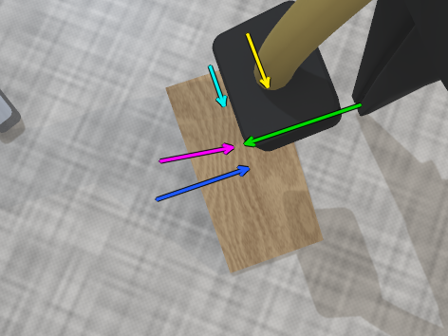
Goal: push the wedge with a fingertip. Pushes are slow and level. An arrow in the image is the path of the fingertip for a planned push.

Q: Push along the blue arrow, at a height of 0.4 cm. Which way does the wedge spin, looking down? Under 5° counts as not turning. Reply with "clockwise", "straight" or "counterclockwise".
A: counterclockwise
